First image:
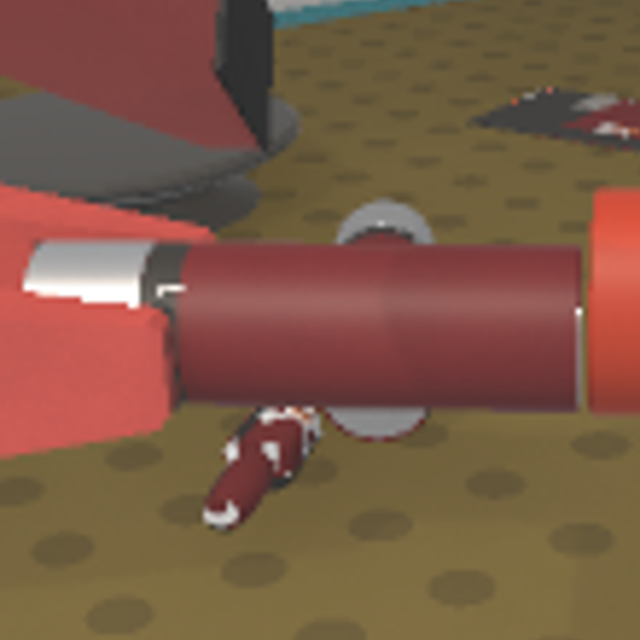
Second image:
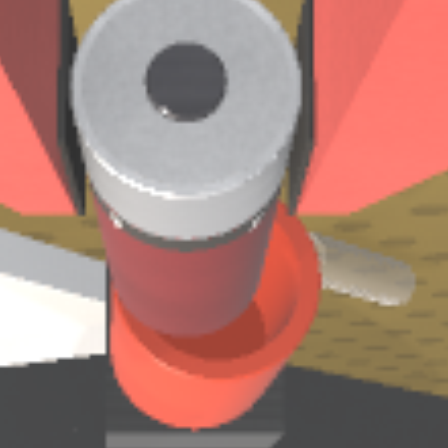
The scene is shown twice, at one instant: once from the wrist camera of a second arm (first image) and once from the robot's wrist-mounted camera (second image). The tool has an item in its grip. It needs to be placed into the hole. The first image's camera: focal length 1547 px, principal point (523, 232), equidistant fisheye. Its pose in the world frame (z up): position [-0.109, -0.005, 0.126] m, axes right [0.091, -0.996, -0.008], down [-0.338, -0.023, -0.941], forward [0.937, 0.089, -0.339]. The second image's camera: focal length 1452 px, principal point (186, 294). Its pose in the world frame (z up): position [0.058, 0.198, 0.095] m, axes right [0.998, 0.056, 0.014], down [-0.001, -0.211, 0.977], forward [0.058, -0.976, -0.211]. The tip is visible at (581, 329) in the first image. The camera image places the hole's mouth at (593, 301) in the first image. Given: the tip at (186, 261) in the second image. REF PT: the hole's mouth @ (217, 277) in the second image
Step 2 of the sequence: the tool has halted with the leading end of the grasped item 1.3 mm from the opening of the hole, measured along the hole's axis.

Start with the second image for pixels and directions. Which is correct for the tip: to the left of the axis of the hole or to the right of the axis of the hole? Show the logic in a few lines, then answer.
Tip at (186, 261), hole at (217, 277)
Gap along the axis ≈ 1.3 mm
Pushed straight in, it lands at (185, 264)
Its miss has a component of 31.8 px to the left
Scale that way ≈ 7.22 px/mm
Offset = 31.8 / 7.22 = 4.4 mm
So: left
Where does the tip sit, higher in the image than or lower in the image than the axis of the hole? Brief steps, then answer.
Tip at (186, 261), hole at (217, 277)
Gap along the axis ≈ 1.3 mm
Pushed straight in, it lands at (185, 264)
Its miss has a component of 13.5 px toward the top of the picture
Scale that way ≈ 7.05 px/mm
Offset = 13.5 / 7.05 = 1.9 mm
So: higher
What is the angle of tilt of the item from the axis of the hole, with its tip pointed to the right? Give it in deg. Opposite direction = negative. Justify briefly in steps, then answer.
Tip at (186, 261)
50 mm back along its center line: (186, 151)
If it were straight, that would be at (213, 149)
The difference has a component of 27.2 px to the left
At about 9.62 px/mm, that's 27.2 / 9.62 = 2.8 mm
Its rear end leans asin(2.8 / 50) = 3° that way, so its tip points to the right
So: 3
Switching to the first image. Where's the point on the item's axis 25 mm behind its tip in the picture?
(383, 326)
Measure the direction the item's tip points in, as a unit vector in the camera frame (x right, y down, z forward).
[1.00, 0.01, -0.03]
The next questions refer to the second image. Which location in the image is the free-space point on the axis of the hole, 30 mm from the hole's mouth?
(237, 221)
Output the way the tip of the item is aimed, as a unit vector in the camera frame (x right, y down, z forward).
[0.00, 0.21, 0.98]
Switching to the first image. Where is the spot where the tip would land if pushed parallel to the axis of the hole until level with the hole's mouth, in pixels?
(591, 329)
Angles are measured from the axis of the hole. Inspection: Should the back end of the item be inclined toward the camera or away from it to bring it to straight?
The back end should be inclined 3° away from the camera.
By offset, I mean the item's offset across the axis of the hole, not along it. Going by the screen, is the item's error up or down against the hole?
The error is down on the screen.
